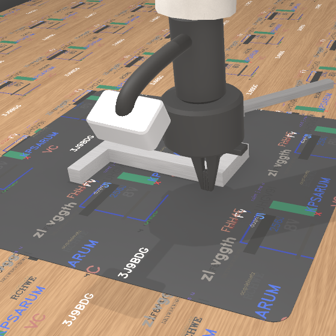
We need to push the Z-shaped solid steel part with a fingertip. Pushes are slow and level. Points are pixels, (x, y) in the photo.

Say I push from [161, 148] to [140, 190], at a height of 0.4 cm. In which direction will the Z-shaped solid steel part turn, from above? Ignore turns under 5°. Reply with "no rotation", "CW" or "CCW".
CCW
